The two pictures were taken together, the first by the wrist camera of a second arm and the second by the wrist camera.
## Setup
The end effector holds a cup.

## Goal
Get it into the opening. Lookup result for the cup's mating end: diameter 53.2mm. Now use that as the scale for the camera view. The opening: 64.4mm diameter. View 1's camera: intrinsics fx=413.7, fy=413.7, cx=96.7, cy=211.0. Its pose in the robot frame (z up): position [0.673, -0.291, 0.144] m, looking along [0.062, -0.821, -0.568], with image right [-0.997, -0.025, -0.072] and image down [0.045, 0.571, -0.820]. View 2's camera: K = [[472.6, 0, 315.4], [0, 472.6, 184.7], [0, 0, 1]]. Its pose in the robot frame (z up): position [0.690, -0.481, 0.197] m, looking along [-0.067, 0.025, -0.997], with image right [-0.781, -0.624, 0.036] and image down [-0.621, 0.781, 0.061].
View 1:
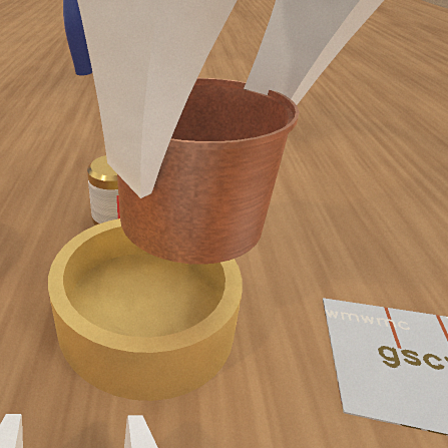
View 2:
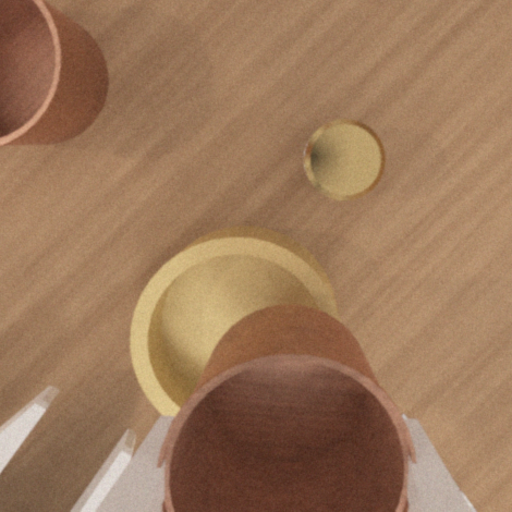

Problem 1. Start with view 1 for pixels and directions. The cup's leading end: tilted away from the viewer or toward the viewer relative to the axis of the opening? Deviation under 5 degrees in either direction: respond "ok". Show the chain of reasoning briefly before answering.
Leading end at (189, 218)
30 mm back along its center line: (195, 147)
If it were straight, that would be at (193, 148)
The difference has a component of 0.7 px away from the viewer
At about 1.3 px/mm, that's 0.7 / 1.3 = 0.5 mm
Its tail end leans asin(0.5 / 30) = 1° that way, so its leading end points toward the viewer
=> ok

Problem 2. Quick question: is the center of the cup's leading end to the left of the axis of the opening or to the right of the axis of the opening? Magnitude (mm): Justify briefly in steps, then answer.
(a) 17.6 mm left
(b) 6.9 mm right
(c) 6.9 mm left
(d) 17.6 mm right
Leading end at (189, 218), opening at (142, 271)
Gap along the axis ≈ 20.5 mm
Pushed straight in, it lands at (186, 258)
Its miss has a component of 43.7 px to the right
Scale that way ≈ 2.48 px/mm
Offset = 43.7 / 2.48 = 17.6 mm
=> d

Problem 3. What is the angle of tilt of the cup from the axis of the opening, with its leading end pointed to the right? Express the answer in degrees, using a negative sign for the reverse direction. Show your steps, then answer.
Leading end at (189, 218)
30 mm back along its center line: (195, 147)
If it were straight, that would be at (193, 148)
The difference has a component of 1.9 px to the right
At about 2.96 px/mm, that's 1.9 / 2.96 = 0.6 mm
Its tail end leans asin(0.6 / 30) = 1° that way, so its leading end points to the left
=> -1

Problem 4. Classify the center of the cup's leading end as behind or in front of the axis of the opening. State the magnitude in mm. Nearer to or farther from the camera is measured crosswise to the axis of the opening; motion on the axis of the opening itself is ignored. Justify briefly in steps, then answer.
View 1: leading end at (189, 218), opening at (142, 271)
View 2: leading end at (287, 384), opening at (236, 341)
Let g be the gap along the axis, d the offset away from view 1's camera, and s the offset to the right in view 1
s ≈ 17.6 mm
In view 1 it looks 20.4 mm out along the axis: 0.73 g + 0.68 d - 0.05 s = 20.4
In view 2 it looks 7.9 mm out along the axis: 0.39 g - 0.82 d + 0.42 s = 7.9
Solving: g = 20.6 mm, d = 9.2 mm
=> 9.2 mm behind
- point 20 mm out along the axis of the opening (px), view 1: (141, 232)
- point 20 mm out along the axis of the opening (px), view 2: (228, 366)
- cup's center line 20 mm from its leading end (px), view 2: (288, 419)
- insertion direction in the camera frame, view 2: [-0.04, -0.06, 1.00]
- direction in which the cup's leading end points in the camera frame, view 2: [-0.06, -0.06, 1.00]
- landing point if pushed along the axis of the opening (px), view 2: (288, 357)
